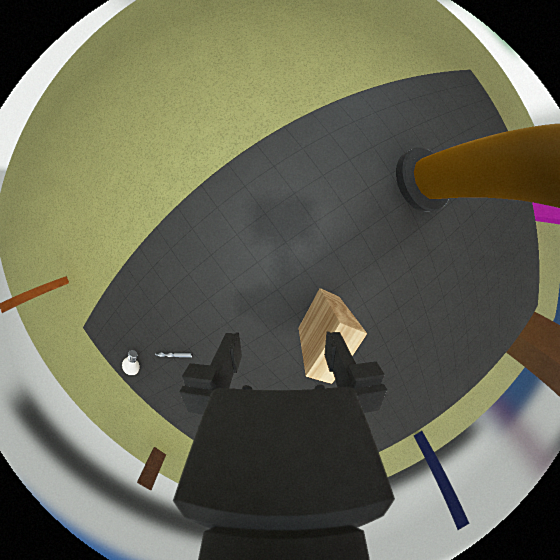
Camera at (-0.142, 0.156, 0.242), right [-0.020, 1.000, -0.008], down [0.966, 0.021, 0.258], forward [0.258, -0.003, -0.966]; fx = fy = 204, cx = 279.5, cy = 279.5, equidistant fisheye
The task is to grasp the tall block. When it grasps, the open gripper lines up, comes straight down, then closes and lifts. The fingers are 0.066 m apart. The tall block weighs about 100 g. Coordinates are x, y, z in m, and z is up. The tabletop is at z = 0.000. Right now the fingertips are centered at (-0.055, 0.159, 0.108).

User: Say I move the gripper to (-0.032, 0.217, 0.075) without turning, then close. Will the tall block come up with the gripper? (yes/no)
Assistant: yes

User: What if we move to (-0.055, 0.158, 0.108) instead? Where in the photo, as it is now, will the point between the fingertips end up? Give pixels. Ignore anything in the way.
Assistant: (282, 344)

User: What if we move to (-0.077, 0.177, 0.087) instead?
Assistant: (305, 308)

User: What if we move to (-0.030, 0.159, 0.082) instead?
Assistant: (282, 351)

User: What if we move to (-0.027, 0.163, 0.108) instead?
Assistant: (286, 372)

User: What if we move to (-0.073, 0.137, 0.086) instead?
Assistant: (257, 311)

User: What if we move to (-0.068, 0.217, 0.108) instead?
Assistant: (358, 329)

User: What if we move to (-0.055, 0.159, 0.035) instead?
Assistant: (282, 308)

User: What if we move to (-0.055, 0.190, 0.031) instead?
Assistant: (310, 307)
